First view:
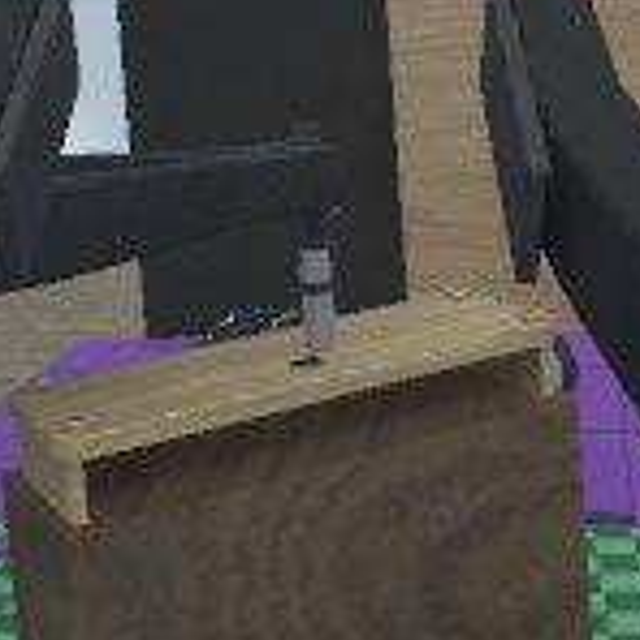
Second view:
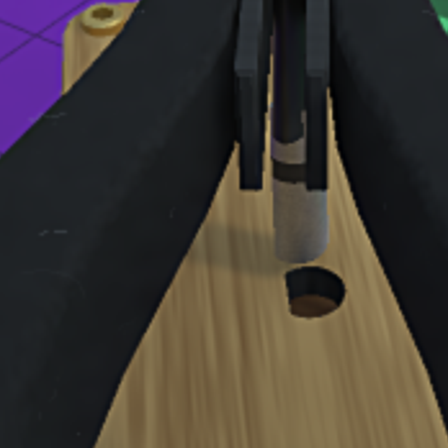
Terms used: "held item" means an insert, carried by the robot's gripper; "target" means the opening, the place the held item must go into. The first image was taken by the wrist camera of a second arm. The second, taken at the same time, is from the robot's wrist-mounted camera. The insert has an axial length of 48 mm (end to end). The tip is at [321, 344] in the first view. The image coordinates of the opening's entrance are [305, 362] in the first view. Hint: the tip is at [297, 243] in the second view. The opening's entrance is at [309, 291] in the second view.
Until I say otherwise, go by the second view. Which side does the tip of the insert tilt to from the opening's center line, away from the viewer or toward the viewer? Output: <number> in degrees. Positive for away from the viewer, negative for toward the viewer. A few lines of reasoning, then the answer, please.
Tip at [297, 243]
30 mm back along its center line: [292, 16]
If it were straight, that would be at [292, 16]
The difference has a component of 0.0 px away from the viewer
At about 5.77 px/mm, that's 0.0 / 5.77 = 0.0 mm
Its back end leans asin(0.0 / 30) = 0° that way
Answer: 0

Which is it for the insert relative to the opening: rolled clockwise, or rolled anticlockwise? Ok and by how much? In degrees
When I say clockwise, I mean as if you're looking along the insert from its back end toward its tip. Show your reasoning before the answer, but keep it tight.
Across its tip, its midline runs from [274, 240] to [320, 247]
Matched to the opening, that would run from [274, 246] to [321, 241]
So it's rolled about 21° clockwise
Answer: 21° clockwise

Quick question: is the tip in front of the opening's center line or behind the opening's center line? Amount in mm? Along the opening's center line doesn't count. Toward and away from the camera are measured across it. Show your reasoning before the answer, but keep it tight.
The second view: tip at [297, 243], opening at [309, 291]
The first view: tip at [321, 344], opening at [305, 362]
Let g be the gap along the axis, d the offset away from the second view's camera, and s the offset to the right in the second view
s ≈ -1.2 mm
In the second view it looks 5.1 mm out along the axis: 0.7 g + 0.71 d = 5.1
In the first view it looks 3.7 mm across the axis (right is positive): 0.93 d + 0.36 s = 3.7
Solving: g = 2.8 mm, d = 4.4 mm
Answer: 4.4 mm behind
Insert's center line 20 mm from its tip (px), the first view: [314, 251]
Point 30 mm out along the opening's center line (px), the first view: [294, 222]
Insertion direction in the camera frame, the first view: [0.07, 0.99, 0.08]
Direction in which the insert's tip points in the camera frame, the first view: [0.07, 0.99, 0.08]
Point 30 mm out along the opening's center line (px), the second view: [306, 65]
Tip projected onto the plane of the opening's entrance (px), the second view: [298, 262]
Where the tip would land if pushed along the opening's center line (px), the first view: [322, 357]
